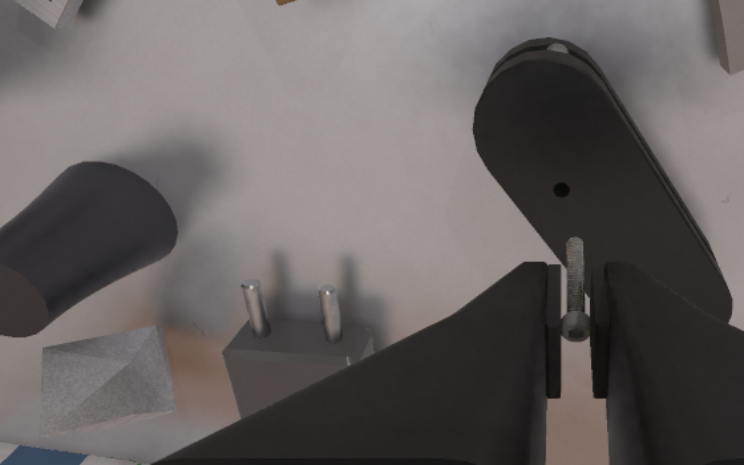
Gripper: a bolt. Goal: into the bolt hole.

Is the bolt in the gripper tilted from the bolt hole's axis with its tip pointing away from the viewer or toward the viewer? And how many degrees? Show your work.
If it were straight, the bolt would be seen about 29° from end-on
It's seen about 41° from end-on
Its back end leans 41 - 29 = 12° away from the viewer, so its tip points toward the viewer
Answer: 12 degrees toward
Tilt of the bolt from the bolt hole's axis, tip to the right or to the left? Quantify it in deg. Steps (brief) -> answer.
Tip at [574, 242]
20 mm back along its center line: [576, 329]
If it were straight, that would be at [576, 309]
The difference has a component of 0.4 px to the left
At about 6.68 px/mm, that's 0.4 / 6.68 = 0.1 mm
Its back end leans asin(0.1 / 20) = 0° that way
Answer: 0 degrees
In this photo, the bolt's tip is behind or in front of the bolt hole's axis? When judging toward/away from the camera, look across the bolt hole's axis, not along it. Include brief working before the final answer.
Tip at [574, 242], bolt hole at [561, 190]
Gap along the axis ≈ 20.4 mm
Pushed straight in, it lands at [573, 195]
Its miss has a component of 5.0 px away from the viewer
Scale that way ≈ 4.46 px/mm
Offset = 5.0 / 4.46 = 1.1 mm
Answer: Behind
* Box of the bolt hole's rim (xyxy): [553, 182, 569, 197]
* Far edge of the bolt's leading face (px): [574, 249]
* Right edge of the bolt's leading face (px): [583, 242]
